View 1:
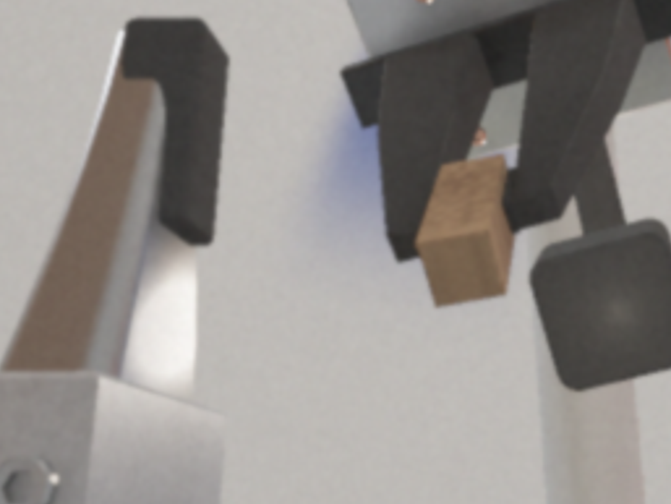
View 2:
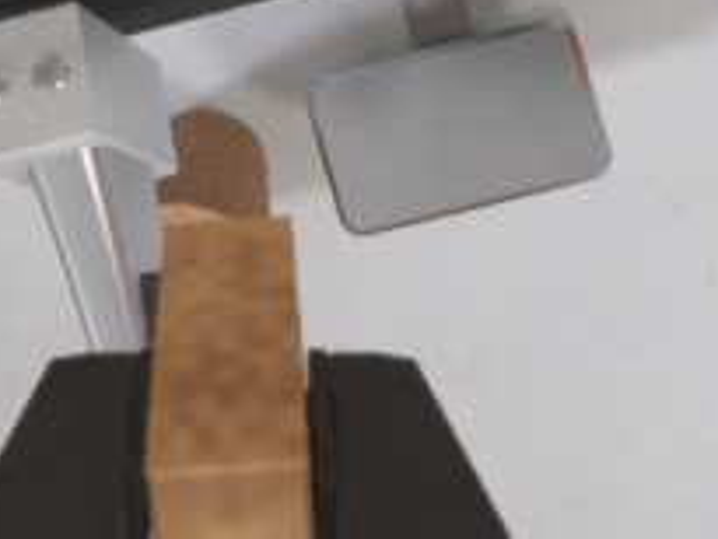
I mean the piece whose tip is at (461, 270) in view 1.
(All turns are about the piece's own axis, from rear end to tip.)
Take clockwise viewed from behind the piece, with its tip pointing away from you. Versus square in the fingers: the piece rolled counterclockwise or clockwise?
counterclockwise
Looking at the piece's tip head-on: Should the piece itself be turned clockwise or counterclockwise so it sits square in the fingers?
counterclockwise
